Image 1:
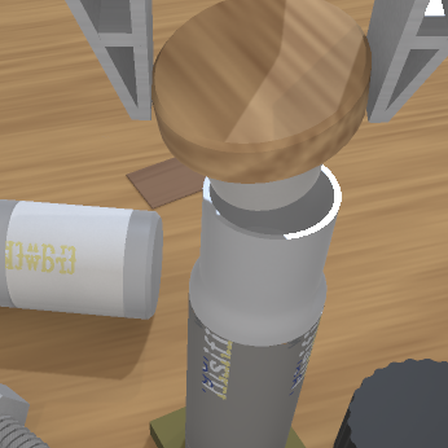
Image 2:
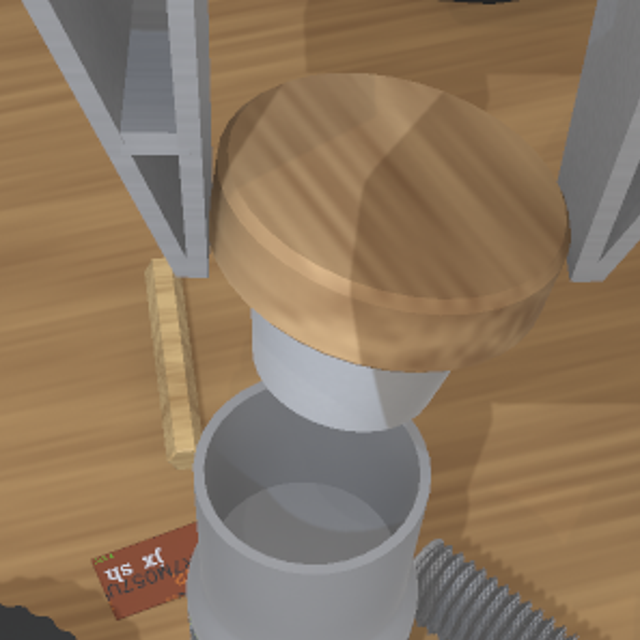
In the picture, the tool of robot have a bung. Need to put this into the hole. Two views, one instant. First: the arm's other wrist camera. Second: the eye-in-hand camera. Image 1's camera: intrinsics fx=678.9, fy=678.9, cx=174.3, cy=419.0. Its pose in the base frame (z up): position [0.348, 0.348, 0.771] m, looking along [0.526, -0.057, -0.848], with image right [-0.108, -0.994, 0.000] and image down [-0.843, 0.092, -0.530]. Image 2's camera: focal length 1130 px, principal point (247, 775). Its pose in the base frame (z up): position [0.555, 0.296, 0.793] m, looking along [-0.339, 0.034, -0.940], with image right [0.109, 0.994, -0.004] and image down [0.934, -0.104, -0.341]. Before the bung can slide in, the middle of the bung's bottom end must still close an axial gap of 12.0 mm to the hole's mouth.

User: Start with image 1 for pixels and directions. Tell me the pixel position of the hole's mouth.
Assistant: (271, 190)

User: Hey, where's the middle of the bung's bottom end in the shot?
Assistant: (264, 165)

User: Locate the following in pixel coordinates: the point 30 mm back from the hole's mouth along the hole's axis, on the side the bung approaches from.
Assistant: (291, 59)

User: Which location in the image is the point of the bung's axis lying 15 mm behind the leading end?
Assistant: (260, 106)

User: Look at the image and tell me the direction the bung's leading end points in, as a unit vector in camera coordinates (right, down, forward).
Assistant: [0.17, 0.39, 0.90]

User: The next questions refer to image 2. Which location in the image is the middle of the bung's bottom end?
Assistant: (344, 362)

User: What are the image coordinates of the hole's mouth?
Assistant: (312, 469)

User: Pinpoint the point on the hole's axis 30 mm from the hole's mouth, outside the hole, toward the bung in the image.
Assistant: (326, 299)

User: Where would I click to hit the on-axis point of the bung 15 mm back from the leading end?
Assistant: (376, 255)

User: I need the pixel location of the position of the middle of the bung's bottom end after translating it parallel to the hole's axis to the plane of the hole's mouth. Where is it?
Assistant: (337, 424)

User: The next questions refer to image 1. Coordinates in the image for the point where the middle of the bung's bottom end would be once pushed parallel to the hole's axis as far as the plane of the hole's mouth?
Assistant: (258, 212)

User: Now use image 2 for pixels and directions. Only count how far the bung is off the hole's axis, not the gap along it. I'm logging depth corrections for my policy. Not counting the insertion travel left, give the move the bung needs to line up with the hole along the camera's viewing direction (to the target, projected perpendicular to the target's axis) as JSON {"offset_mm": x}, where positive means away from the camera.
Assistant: {"offset_mm": -7.3}

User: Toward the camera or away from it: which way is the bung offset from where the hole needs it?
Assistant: Away

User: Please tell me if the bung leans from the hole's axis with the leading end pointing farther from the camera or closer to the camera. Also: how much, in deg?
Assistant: 9° closer

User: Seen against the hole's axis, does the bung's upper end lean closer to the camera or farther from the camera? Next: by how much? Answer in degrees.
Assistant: 9° farther

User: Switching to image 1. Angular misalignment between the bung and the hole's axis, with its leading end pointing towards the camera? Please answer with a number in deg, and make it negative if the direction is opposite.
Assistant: -10

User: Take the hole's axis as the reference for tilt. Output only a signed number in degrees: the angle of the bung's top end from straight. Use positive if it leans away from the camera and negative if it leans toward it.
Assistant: -10
